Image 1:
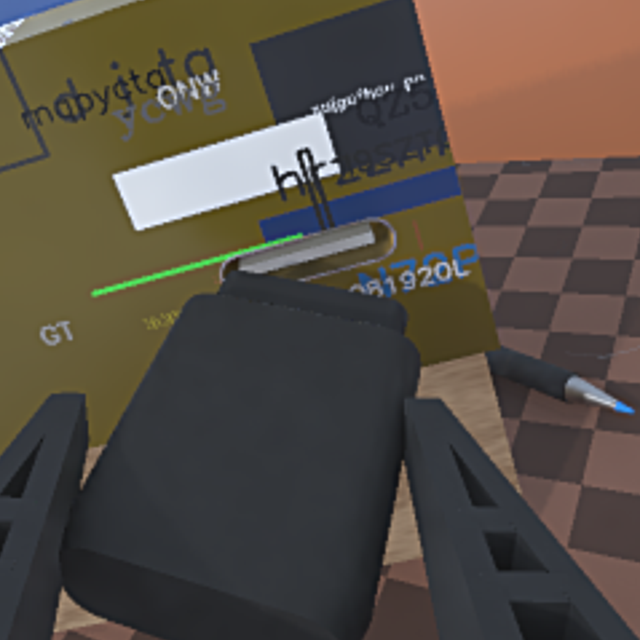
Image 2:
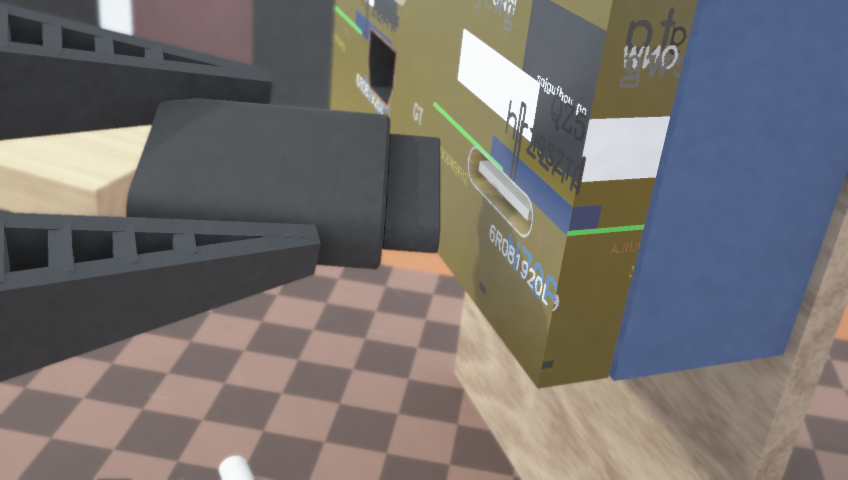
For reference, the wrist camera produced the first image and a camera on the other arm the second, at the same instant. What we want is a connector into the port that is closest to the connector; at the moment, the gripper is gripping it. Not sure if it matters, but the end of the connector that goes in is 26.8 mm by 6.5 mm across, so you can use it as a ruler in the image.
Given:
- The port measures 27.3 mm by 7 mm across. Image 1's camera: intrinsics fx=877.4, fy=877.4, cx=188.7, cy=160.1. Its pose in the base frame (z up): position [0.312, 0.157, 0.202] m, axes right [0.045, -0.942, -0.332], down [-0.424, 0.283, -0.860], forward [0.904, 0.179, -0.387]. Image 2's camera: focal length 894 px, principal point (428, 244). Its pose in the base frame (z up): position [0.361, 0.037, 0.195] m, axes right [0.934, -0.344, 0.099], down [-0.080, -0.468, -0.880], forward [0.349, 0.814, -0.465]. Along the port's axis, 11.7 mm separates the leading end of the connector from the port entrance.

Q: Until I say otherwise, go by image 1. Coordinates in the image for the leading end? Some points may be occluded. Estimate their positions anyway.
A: (313, 300)

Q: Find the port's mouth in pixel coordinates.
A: (306, 257)

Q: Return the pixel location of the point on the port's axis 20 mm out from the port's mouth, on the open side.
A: (318, 335)

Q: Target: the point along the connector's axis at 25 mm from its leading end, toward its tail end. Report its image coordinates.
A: (265, 428)

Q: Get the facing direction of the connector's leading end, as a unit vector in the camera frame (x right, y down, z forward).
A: [0.35, -0.49, 0.80]

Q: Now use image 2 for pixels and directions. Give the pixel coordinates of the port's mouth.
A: (498, 189)

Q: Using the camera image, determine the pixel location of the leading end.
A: (438, 193)

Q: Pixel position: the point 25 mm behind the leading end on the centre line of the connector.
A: (295, 181)

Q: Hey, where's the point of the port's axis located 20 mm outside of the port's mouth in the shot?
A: (393, 196)

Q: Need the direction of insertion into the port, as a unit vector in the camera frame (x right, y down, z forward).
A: [0.93, -0.08, 0.35]

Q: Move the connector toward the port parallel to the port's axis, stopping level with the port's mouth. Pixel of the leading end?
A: (498, 189)

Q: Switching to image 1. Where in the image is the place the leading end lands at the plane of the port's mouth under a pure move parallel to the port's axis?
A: (307, 257)

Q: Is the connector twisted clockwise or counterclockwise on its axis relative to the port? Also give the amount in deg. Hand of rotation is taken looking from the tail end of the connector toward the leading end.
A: 17.8° clockwise

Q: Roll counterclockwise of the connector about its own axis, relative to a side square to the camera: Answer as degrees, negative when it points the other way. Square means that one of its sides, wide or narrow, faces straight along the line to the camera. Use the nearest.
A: 14.4

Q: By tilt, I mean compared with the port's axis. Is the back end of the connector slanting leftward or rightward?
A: It slants leftward.

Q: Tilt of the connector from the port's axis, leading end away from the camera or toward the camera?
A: Toward

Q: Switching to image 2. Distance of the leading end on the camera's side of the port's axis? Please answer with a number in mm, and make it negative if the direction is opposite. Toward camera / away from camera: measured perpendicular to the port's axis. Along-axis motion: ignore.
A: 0.1

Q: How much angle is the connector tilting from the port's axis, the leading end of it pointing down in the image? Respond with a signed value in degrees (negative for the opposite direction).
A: 8.2

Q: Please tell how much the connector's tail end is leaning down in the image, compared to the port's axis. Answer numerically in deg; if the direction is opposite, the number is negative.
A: -8.2
